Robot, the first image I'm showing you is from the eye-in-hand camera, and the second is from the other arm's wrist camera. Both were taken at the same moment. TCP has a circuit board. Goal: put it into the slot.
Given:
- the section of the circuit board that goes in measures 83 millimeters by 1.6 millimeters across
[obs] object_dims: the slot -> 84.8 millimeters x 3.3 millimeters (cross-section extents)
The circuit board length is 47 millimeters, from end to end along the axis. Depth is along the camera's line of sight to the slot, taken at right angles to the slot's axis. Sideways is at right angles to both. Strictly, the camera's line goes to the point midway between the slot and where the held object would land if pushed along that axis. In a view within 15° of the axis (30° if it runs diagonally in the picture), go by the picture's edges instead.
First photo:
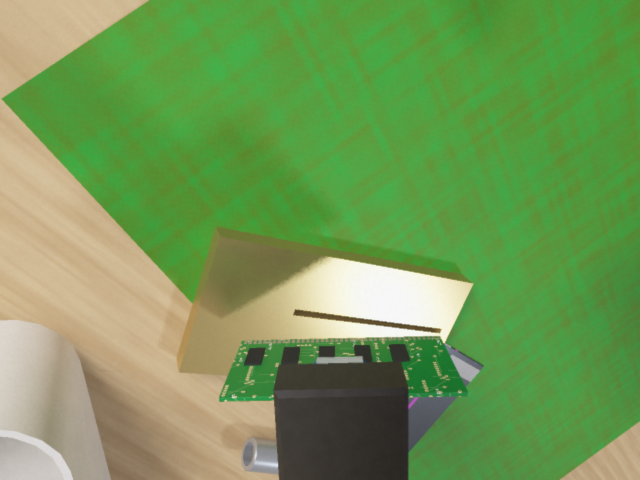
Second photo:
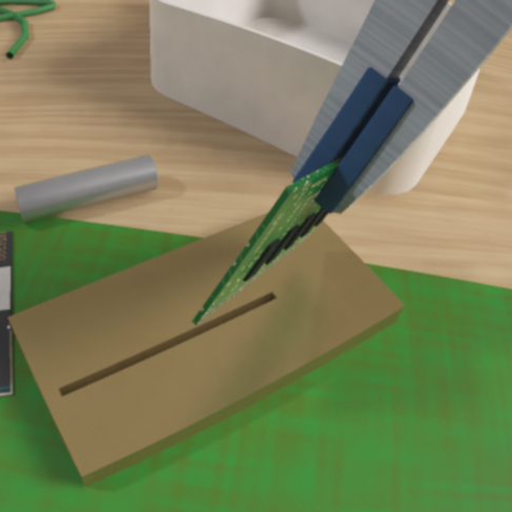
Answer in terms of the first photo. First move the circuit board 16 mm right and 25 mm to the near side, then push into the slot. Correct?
Not yet. That move goes the wrong way. Swing the circuit board's tail end 10.6° right and 22.2° to the far side, pivoting on its leading end. Turn it 20.6° clockwise, as seen from its tail end. Shift the circuit board 16 mm right and 25 mm to the far side. Then push it straight in.
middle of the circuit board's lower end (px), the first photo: x=340, y=339
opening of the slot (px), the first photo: x=372, y=322
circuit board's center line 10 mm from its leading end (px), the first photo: x=340, y=349
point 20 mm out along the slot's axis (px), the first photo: x=391, y=346
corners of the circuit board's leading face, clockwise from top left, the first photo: x=246, y=340, x=435, y=335, x=435, y=338, x=246, y=343
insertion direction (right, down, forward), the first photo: [-0.33, -0.42, 0.84]
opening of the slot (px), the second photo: x=174, y=341
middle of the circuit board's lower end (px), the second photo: x=262, y=270
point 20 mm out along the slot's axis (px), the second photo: x=176, y=306
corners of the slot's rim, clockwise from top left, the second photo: x=59, y=388, x=271, y=292, x=276, y=298, x=63, y=396
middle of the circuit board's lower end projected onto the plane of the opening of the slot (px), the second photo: x=252, y=315
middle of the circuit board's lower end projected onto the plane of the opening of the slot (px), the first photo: x=321, y=308

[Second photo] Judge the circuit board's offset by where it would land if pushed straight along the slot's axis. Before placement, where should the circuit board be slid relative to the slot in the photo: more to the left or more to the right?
It should be slid more to the left.

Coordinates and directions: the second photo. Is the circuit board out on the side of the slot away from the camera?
Yes
